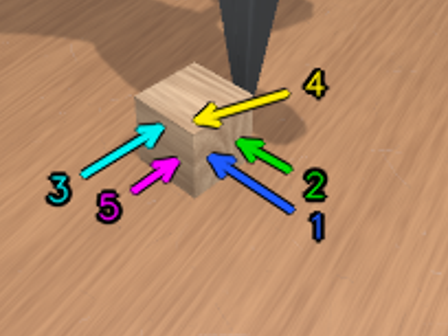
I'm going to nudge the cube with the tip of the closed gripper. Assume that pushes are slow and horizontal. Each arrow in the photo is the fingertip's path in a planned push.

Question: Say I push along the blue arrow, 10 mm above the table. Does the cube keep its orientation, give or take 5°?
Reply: Yes

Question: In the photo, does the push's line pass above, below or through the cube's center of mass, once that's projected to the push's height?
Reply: Through it

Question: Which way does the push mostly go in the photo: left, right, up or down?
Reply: left
